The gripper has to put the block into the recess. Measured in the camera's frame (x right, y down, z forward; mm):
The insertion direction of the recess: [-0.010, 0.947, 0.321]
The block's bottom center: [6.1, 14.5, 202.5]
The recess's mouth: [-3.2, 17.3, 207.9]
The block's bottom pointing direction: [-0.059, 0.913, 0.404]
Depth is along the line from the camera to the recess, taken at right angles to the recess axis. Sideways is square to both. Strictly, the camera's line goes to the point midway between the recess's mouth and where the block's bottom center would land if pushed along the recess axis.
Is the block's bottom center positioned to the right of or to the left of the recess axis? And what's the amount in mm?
right, 9.3 mm
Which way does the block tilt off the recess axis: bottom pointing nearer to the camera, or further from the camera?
further
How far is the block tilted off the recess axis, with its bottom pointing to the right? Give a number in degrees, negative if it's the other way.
-3
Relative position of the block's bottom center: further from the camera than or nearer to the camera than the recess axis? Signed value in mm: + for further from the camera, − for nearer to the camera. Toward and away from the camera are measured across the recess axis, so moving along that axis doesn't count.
-4.0
